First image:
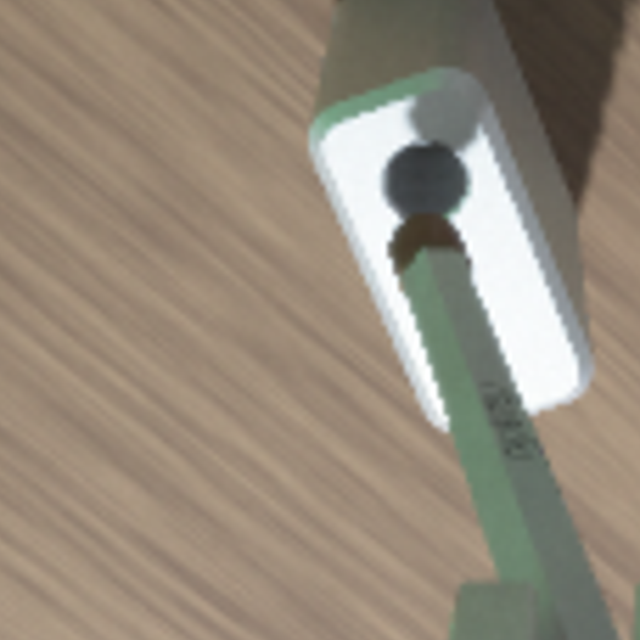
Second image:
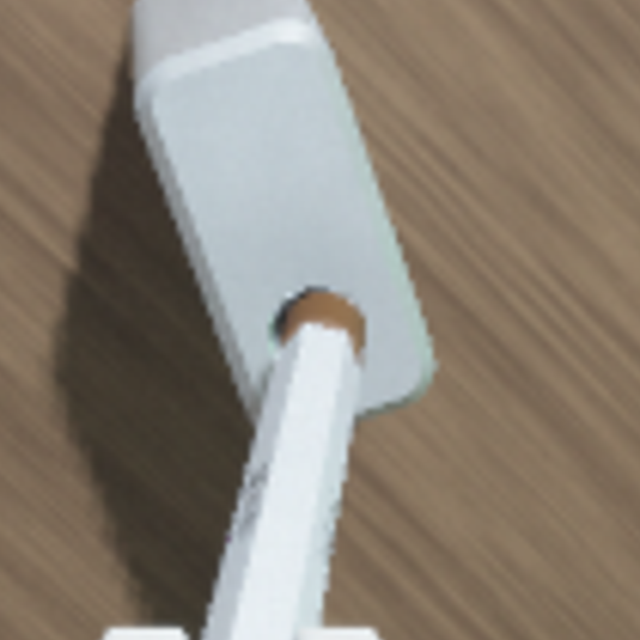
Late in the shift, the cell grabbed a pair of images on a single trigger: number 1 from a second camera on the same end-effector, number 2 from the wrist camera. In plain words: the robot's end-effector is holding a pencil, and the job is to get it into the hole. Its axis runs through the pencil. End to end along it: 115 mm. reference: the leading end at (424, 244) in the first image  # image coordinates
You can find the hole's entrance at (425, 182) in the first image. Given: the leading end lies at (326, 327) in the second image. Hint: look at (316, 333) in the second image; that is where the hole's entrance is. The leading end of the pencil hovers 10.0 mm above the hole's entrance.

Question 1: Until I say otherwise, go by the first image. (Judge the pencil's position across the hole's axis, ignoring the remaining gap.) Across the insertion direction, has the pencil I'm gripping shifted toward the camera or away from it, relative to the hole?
It has shifted away from the camera.

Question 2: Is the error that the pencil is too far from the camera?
Yes

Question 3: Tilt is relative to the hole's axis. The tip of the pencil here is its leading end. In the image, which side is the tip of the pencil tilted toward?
Left

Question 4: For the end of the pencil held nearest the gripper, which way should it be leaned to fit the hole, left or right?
left

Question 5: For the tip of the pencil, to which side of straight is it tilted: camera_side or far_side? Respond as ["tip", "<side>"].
["tip", "far_side"]

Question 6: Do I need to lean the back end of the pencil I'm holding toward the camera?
No.

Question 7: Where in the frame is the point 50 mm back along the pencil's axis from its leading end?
(494, 432)

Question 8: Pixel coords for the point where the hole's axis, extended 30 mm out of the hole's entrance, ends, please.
(420, 283)

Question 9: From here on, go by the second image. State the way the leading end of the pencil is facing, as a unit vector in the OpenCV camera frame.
[0.16, -0.49, 0.86]

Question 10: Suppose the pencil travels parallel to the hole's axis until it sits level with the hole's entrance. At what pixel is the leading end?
(318, 300)

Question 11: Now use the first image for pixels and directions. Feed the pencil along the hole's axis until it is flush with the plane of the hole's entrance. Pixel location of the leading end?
(425, 212)
